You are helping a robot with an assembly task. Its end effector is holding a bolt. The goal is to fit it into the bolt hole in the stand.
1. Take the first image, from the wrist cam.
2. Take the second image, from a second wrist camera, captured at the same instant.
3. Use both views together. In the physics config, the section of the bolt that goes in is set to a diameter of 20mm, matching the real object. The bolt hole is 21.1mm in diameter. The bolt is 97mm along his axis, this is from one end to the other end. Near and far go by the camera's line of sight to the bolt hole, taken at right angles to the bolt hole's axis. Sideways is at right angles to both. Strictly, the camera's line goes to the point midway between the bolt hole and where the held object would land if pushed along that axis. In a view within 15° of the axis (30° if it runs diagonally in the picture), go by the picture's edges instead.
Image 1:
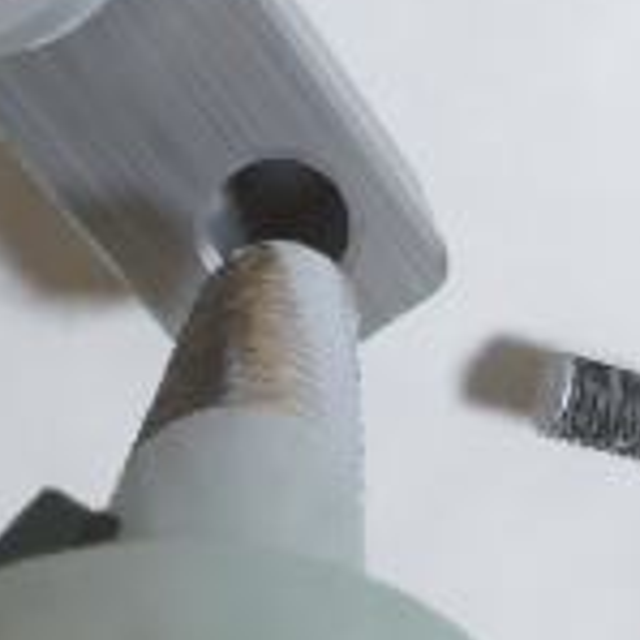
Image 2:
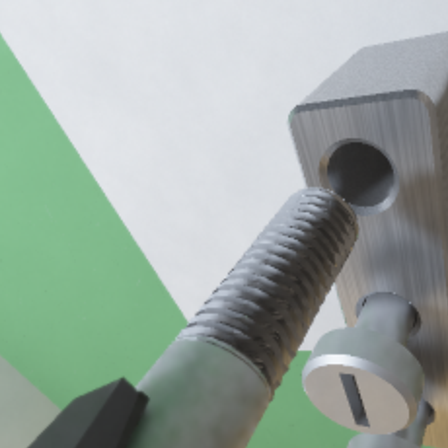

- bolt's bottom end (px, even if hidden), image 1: [279, 313]
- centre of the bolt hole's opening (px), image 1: [280, 228]
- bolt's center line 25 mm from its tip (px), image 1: [264, 392]
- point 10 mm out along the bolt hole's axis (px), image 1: [276, 245]
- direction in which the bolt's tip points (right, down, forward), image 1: [-0.21, -0.30, 0.93]
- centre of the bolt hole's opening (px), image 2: [357, 179]
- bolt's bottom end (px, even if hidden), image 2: [322, 221]
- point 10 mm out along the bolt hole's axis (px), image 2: [347, 195]
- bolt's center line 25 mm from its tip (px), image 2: [279, 285]
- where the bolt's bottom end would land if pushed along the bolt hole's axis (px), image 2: [358, 167]
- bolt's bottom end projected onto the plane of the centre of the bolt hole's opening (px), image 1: [289, 251]
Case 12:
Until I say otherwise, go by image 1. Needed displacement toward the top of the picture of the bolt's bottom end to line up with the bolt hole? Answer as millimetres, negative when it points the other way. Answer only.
+3.7
